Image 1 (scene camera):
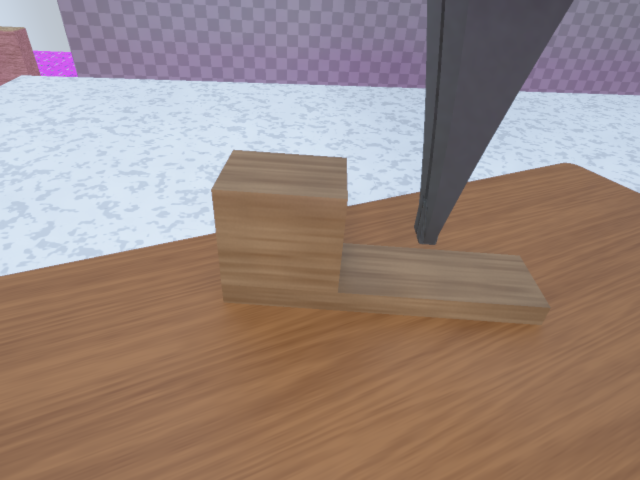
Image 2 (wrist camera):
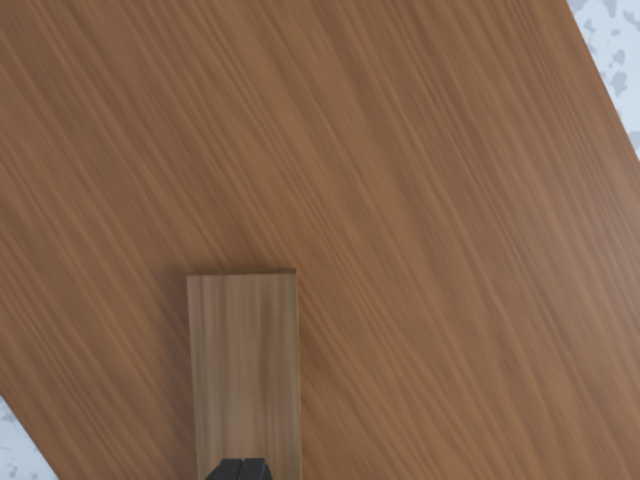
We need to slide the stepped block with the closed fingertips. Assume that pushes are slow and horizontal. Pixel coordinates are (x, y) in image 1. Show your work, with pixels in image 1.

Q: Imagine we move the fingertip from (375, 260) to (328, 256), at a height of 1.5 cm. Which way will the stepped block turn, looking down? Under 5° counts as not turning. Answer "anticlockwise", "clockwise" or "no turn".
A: Center of mass: (324, 244)
The line of the push goes through the center of mass.
That leaves almost no lever to turn it.
Answer: no turn
